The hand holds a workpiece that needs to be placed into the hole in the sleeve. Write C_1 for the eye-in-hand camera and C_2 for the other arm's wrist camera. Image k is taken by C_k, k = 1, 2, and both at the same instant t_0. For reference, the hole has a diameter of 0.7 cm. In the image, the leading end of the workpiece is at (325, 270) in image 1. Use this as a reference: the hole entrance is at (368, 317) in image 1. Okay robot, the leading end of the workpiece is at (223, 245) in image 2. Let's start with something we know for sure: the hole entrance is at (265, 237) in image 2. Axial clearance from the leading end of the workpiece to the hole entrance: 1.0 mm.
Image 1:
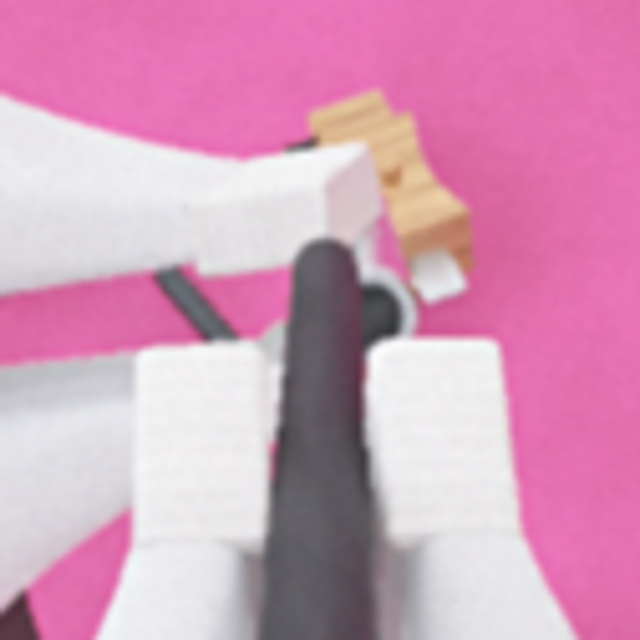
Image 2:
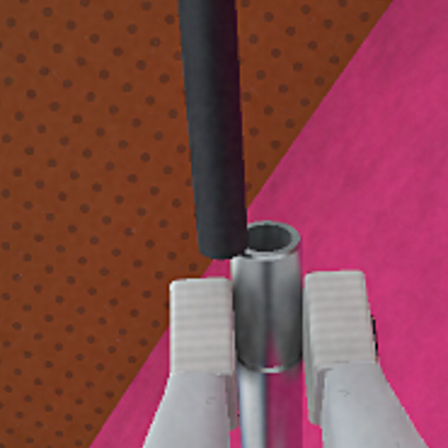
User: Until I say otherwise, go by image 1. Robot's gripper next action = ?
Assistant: Shift the workpiece 4 mm right and 5 mm down in the image. Then slide it straight in.
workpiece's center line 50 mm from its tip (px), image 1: (321, 446)
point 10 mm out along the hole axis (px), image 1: (373, 346)
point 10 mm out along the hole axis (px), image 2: (263, 170)
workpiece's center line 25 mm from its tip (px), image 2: (210, 63)
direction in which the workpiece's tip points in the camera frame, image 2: [0.03, 0.77, 0.64]
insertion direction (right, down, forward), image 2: [0.02, 0.79, 0.62]
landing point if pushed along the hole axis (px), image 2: (223, 252)
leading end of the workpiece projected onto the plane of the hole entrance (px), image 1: (325, 267)
